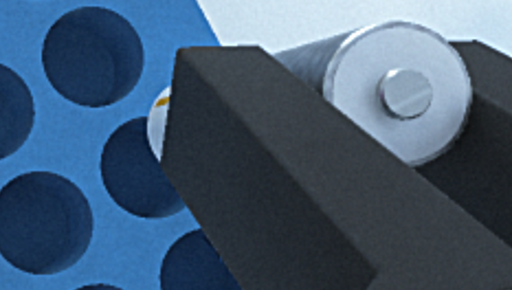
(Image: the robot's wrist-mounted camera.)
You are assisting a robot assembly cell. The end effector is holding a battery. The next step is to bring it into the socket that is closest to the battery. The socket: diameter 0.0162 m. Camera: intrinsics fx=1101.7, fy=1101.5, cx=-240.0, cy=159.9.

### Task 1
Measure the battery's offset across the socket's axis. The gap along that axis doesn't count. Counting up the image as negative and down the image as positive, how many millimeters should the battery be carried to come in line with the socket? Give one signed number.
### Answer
+3.6 mm

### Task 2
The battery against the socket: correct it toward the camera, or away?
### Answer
toward the camera

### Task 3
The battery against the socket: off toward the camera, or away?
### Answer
away

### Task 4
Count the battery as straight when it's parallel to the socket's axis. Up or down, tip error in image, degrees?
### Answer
Up 3°

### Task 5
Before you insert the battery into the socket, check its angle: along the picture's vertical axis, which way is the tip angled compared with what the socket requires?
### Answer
Up

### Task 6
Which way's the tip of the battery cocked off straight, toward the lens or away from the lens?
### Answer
Away
